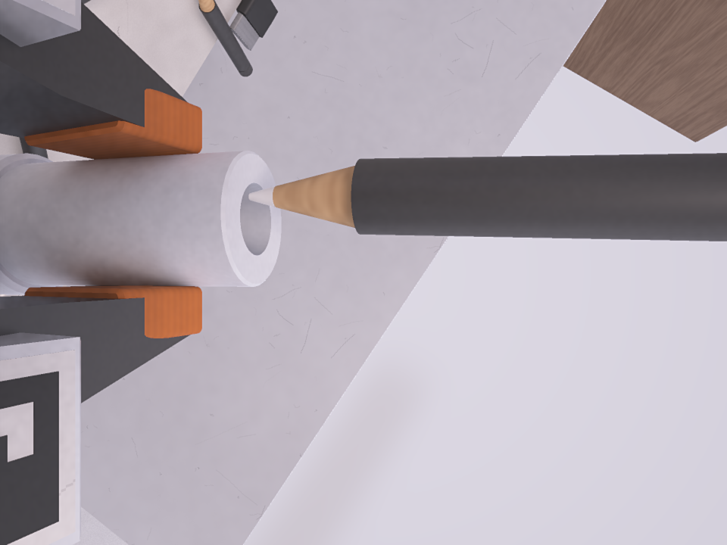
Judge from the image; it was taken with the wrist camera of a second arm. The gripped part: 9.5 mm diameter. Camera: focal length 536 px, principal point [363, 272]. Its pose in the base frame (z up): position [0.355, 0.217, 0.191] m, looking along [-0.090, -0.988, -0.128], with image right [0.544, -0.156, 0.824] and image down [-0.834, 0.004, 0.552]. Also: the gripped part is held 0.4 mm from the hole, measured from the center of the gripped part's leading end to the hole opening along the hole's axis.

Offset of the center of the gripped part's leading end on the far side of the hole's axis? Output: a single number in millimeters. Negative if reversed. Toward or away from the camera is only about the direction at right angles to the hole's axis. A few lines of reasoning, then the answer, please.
Leading end at [250, 196], hole at [256, 219]
Gap along the axis ≈ 0.4 mm
Pushed straight in, it lands at [247, 196]
Its miss has a component of 7.9 px to the near side
Scale that way ≈ 3.18 px/mm
Offset = 7.9 / 3.18 = 2.5 mm
Final answer: -2.5

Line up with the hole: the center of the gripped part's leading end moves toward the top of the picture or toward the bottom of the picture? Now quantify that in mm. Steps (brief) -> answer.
Leading end at [250, 196], hole at [256, 219]
Gap along the axis ≈ 0.4 mm
Pushed straight in, it lands at [247, 196]
Its miss has a component of 22.8 px toward the top of the picture
Scale that way ≈ 7.38 px/mm
Offset = 22.8 / 7.38 = 3.1 mm
Final answer: 3.1 mm down

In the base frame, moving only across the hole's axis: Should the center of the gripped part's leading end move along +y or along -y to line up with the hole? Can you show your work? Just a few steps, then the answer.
Move toward the bottom of the picture ≈ 3.1 mm, along [-0.82, -0.12, 0.56]
Move to the far side ≈ 2.5 mm, along [0.15, -0.99, 0.00]
y: 3.1 × -0.12 + 2.5 × -0.99 = -2.8 mm
Final answer: -y

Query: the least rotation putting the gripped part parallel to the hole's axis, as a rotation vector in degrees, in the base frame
[0, 2, 0]

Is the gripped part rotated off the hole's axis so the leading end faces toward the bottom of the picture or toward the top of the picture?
Up

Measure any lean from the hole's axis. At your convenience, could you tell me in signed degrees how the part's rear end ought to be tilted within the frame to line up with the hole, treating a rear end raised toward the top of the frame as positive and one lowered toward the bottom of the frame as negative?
+2°

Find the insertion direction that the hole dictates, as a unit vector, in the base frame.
[-0.55, -0.08, -0.83]

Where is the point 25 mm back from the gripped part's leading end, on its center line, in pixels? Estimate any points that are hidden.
[437, 197]

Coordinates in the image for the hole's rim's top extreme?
[254, 182]

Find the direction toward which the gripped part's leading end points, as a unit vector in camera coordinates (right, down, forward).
[-0.97, -0.04, 0.24]

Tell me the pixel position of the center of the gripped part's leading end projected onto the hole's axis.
[259, 219]
